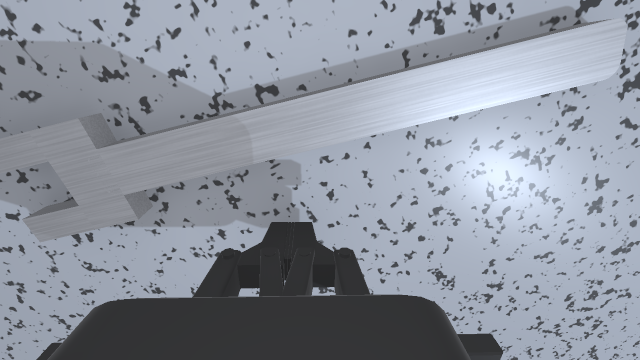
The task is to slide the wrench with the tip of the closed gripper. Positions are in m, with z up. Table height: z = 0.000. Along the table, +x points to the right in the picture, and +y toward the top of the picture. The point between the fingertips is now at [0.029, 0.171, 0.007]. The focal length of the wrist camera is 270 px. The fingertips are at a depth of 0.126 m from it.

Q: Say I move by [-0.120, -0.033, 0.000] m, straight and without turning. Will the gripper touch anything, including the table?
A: No
